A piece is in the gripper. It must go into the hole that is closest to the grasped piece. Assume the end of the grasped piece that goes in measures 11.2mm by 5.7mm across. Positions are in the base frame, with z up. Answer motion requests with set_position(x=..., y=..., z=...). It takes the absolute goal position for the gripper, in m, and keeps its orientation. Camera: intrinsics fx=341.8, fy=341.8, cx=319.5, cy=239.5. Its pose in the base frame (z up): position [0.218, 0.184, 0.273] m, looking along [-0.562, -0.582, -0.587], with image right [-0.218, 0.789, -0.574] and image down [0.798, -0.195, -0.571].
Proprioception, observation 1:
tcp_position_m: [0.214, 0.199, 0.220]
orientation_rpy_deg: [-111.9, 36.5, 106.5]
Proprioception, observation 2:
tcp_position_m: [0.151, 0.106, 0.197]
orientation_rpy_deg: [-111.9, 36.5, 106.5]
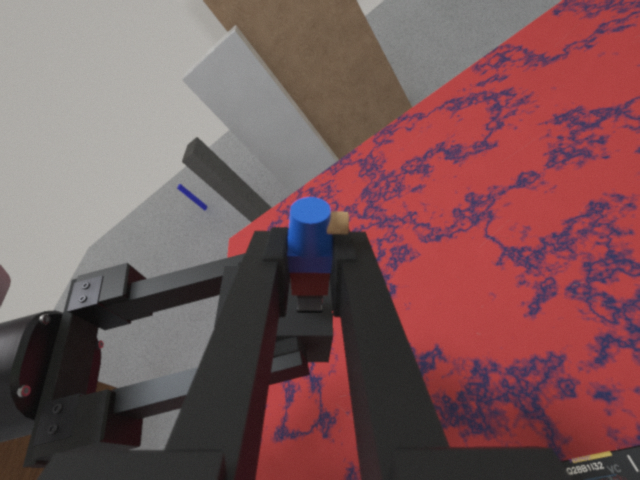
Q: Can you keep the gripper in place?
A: set_position(x=0.151, y=0.106, z=0.197)
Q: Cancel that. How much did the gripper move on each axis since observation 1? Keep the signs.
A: [-0.063, -0.093, -0.023]
